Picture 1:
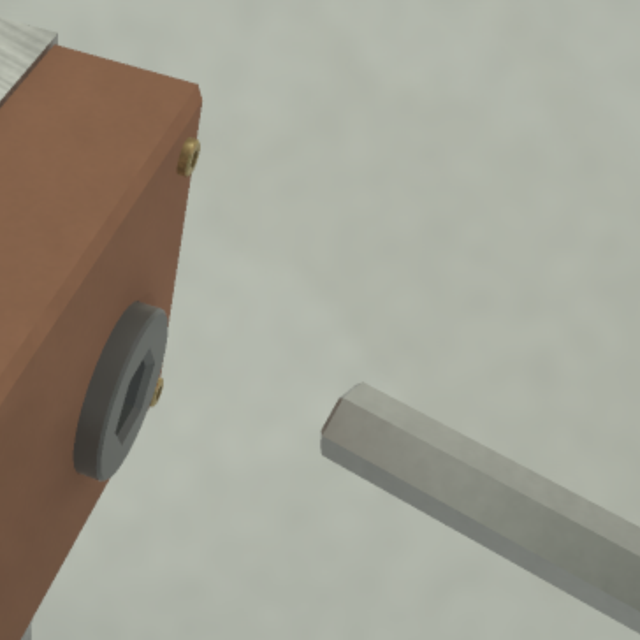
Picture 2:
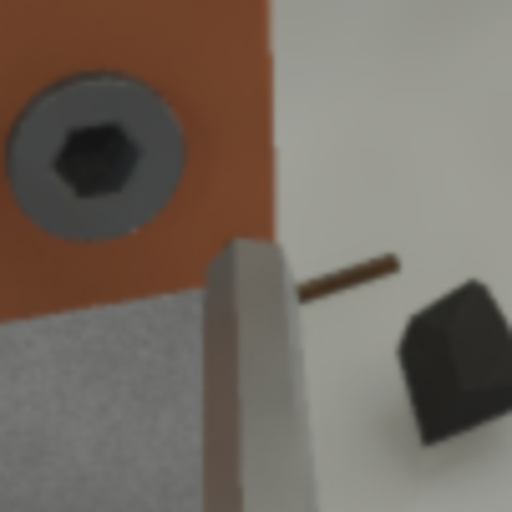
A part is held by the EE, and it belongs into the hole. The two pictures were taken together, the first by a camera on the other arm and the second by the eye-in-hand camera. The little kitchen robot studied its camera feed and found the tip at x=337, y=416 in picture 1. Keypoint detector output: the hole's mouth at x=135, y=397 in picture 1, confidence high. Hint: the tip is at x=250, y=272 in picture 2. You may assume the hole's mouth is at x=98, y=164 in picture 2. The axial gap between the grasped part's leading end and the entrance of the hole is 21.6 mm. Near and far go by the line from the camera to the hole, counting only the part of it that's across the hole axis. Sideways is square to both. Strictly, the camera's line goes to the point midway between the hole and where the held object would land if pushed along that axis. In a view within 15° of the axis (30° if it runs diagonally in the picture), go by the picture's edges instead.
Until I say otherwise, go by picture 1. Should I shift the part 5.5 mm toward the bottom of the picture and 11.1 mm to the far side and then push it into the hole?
No. That move goes the wrong way. Tilt the part's back end 9.8° toward the top of the picture and 11.9° to the far side, pivoting on its tip. Twist it 12.9° counterclockwise, as seen from its back end. Move the part 5.5 mm toward the bottom of the picture and 11.1 mm to the near side. Then push it straight in.
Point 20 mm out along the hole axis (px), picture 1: x=302, y=455
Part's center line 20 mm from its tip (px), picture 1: x=492, y=500
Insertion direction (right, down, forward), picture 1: [-0.91, -0.34, 0.25]
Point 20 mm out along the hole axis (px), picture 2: x=136, y=249
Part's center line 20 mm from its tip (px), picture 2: x=255, y=378
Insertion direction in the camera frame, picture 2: [-0.28, -0.39, 0.88]
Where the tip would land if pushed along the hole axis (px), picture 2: x=197, y=180
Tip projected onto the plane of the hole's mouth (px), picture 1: x=167, y=358
